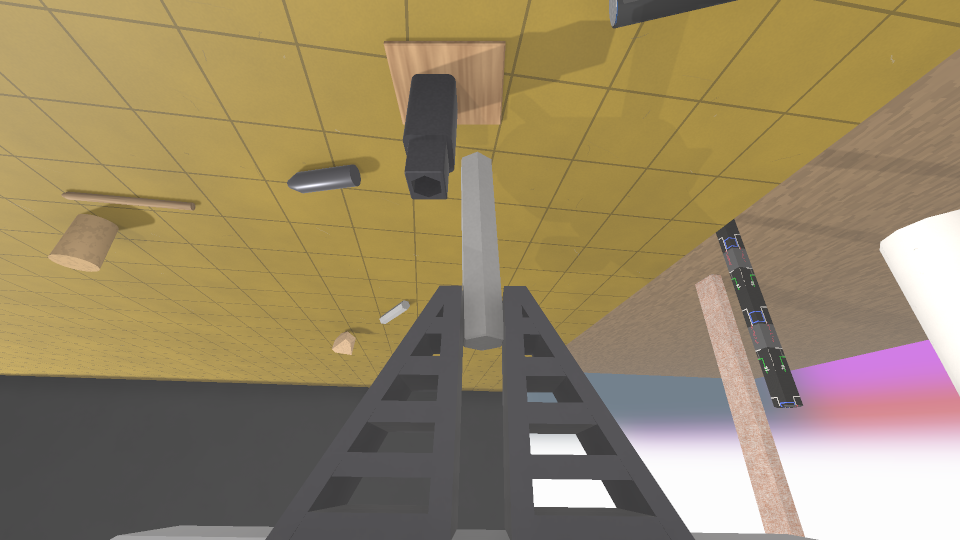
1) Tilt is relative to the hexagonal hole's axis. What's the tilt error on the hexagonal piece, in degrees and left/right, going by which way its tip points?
2.1° left
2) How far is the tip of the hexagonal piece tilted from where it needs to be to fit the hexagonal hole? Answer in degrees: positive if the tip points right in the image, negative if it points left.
-2.1°
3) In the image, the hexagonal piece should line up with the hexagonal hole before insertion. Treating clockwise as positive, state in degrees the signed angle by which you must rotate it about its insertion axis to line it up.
-5.8°
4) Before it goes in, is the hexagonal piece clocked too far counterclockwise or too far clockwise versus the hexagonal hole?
clockwise
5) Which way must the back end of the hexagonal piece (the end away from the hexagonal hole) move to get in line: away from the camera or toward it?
Away from the camera
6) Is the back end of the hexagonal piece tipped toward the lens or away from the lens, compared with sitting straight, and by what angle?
Toward the lens, 4.9°
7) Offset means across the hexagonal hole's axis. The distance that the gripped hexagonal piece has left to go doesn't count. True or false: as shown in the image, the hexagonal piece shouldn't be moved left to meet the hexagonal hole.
False
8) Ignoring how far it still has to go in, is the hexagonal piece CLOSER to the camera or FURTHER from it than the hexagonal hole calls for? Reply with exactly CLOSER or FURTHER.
CLOSER
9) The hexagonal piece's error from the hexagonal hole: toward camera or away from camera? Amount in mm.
Toward camera, 19.8 mm.
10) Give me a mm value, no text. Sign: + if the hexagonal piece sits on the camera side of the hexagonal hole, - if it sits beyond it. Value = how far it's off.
19.8
